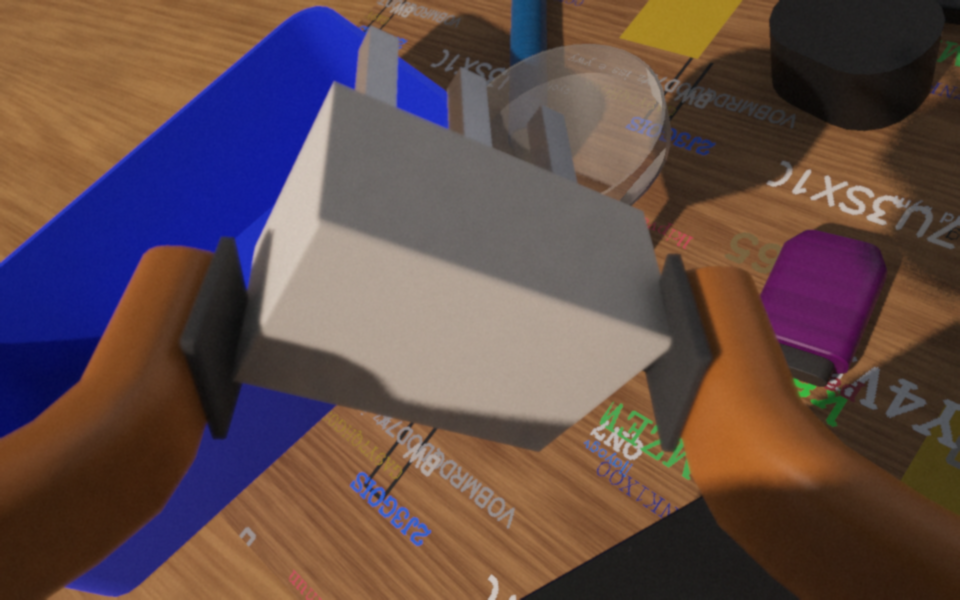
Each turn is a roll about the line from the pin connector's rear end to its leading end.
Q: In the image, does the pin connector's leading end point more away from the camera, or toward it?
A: Away
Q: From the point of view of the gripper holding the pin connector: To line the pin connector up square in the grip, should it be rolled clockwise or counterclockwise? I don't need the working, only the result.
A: Counterclockwise
